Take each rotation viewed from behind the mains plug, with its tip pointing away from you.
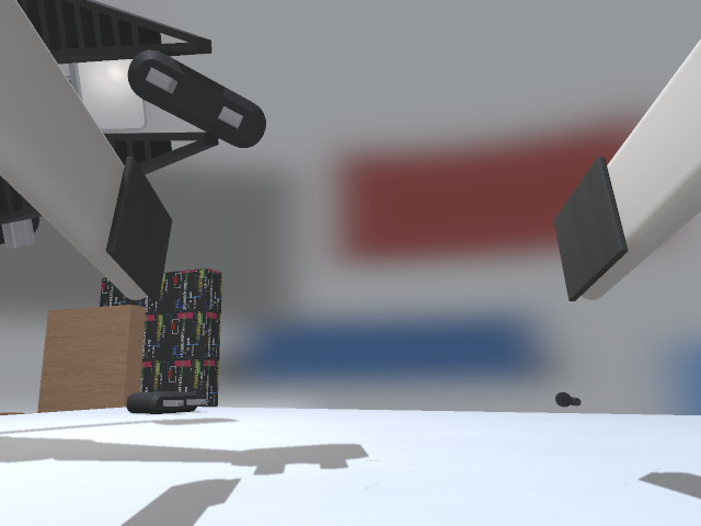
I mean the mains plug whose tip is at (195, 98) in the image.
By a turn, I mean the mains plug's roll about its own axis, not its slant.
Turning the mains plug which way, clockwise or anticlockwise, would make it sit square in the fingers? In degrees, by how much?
Clockwise, 29°
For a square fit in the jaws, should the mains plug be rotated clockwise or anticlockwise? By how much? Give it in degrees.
Clockwise, 29°
